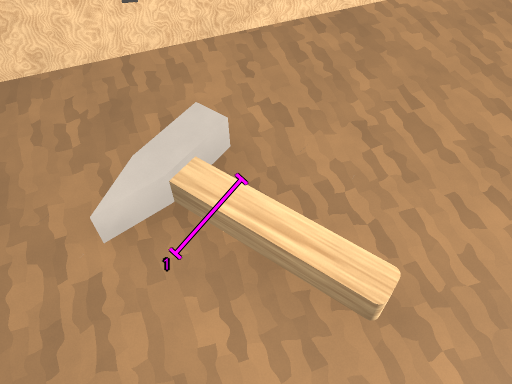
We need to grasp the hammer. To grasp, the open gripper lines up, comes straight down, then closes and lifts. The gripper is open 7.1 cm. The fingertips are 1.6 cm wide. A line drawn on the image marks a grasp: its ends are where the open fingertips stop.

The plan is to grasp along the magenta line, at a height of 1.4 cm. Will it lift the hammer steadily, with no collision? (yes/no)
no
